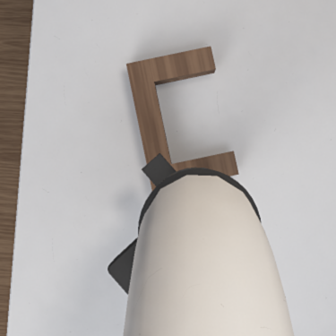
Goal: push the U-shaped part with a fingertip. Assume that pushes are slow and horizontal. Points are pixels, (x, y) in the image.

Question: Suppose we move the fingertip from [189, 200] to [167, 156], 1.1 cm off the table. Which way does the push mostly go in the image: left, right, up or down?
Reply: up

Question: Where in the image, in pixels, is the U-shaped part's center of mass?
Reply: [172, 121]

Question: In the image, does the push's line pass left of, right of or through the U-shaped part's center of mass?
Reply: Left of it

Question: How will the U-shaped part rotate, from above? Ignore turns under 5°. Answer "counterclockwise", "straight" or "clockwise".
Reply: clockwise
